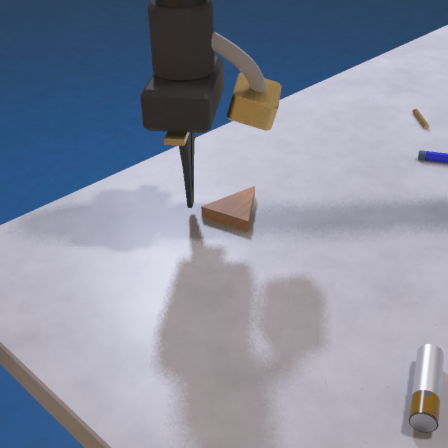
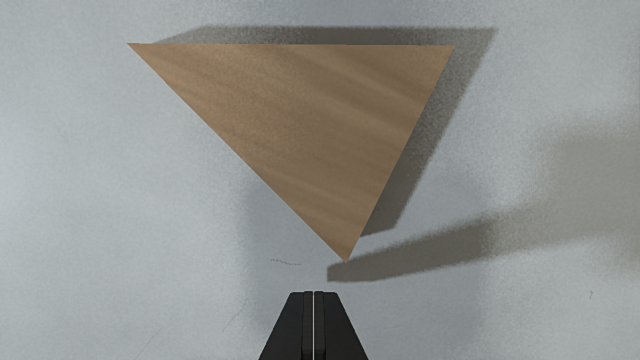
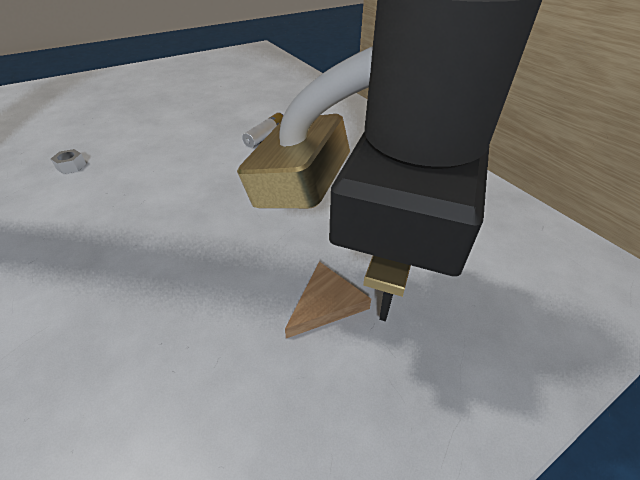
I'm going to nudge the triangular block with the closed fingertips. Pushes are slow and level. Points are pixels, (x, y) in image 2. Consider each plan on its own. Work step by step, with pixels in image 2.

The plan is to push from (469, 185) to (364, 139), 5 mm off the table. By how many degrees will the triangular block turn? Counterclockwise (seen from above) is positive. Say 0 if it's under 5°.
Center of mass: (311, 120)
Looking along the push, its line passes 1 mm right of the center of mass.
That leaves almost no lever to turn it.
Answer: 0

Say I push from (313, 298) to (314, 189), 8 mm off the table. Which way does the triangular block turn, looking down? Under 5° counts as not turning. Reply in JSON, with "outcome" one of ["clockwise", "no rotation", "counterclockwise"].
Center of mass: (311, 120)
Looking along the push, its line passes 1 mm right of the center of mass.
The fingertip meets that side 47° from head-on, so it slides along it, and the force ends up right of the center of mass.
That turns it counterclockwise.
Answer: {"outcome": "counterclockwise"}

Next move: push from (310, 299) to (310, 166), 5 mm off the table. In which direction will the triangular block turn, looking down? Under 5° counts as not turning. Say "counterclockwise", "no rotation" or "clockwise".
Center of mass: (311, 120)
The line of the push goes through the center of mass.
The fingertip meets that side 47° from head-on, so it slides along it, and the force ends up right of the center of mass.
That turns it counterclockwise.
Answer: counterclockwise

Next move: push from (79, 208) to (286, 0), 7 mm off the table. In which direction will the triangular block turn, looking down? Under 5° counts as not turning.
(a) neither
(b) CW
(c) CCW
Center of mass: (311, 120)
Looking along the push, its line passes 22 mm left of the center of mass.
Pushing on the left turns it clockwise.
Answer: b
